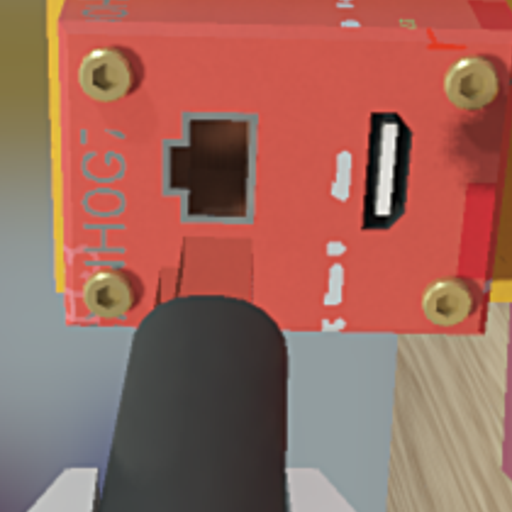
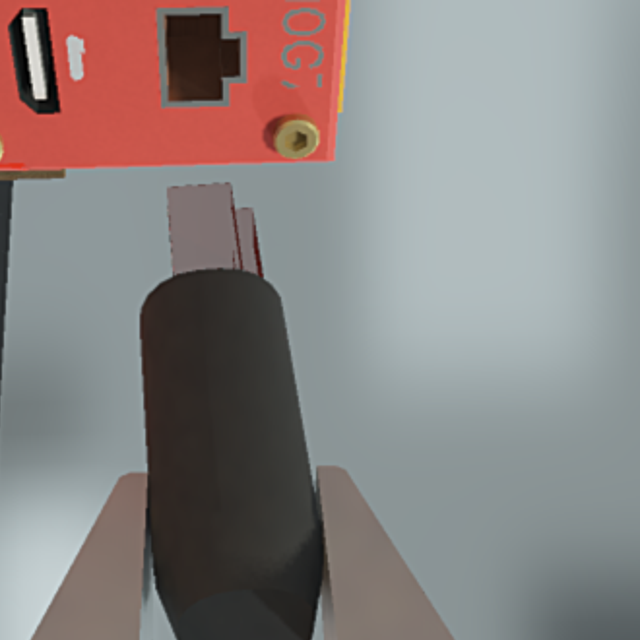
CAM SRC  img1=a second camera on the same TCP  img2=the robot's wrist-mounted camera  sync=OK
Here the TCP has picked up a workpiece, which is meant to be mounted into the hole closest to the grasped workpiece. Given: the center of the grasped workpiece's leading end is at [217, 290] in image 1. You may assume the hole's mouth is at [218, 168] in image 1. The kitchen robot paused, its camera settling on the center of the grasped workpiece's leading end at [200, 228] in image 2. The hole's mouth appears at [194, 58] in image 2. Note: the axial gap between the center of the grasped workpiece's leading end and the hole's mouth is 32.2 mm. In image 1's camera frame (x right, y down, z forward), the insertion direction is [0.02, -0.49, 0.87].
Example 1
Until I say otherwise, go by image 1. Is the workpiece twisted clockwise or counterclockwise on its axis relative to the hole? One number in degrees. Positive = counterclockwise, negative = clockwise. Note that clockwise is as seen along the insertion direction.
1
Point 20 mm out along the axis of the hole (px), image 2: [198, 158]
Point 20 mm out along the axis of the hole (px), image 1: [218, 238]
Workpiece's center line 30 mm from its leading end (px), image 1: [199, 460]
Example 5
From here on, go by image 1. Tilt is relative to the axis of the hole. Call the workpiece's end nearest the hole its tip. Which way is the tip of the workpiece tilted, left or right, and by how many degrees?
Right, 3 degrees
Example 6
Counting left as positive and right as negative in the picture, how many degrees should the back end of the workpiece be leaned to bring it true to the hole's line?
-3°
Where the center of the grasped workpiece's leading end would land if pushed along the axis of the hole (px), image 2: [194, 58]
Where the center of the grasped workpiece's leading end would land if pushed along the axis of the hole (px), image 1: [218, 169]
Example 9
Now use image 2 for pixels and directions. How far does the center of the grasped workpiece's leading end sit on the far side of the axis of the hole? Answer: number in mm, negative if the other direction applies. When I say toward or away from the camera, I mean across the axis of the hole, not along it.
0
